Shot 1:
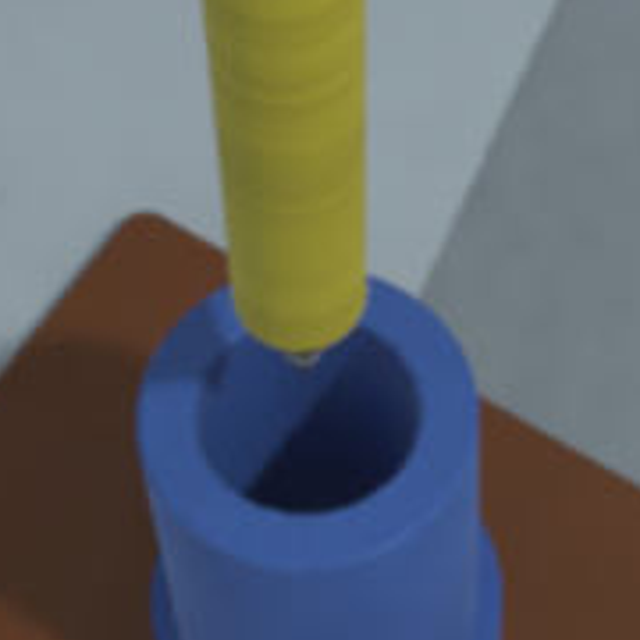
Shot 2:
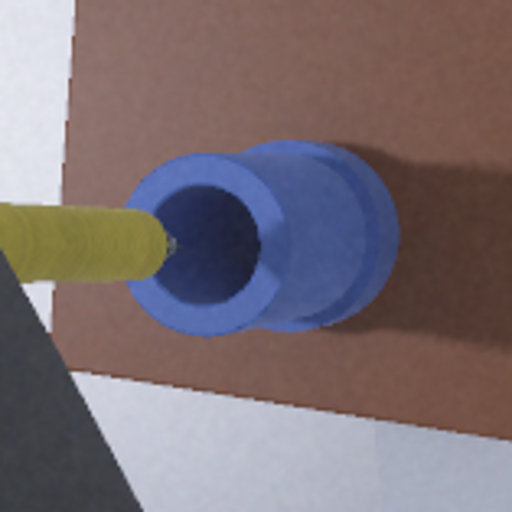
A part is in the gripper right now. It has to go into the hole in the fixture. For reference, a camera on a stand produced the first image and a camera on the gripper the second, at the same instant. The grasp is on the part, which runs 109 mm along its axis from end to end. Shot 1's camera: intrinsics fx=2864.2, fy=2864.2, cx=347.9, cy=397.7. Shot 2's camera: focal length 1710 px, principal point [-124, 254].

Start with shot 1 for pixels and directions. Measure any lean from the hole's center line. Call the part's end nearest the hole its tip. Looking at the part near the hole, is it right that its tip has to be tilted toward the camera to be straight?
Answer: Yes

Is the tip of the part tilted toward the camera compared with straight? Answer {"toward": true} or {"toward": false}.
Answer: {"toward": false}

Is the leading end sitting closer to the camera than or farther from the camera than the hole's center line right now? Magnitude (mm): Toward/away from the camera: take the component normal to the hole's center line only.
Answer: 0 mm

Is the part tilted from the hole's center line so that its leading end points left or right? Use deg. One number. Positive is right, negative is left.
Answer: -1
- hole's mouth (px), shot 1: [307, 411]
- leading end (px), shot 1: [303, 365]
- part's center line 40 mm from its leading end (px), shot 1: [287, 66]
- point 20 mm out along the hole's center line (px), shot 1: [292, 267]
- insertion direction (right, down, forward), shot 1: [0.03, 0.47, 0.88]
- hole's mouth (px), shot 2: [201, 245]
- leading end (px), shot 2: [177, 245]
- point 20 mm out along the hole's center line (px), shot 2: [138, 252]
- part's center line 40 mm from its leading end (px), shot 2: [14, 243]
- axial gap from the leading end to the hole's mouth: 7 mm
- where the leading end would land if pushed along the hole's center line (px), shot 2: [199, 243]
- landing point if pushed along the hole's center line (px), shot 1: [308, 415]

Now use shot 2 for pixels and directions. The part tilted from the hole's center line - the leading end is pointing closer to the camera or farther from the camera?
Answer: closer
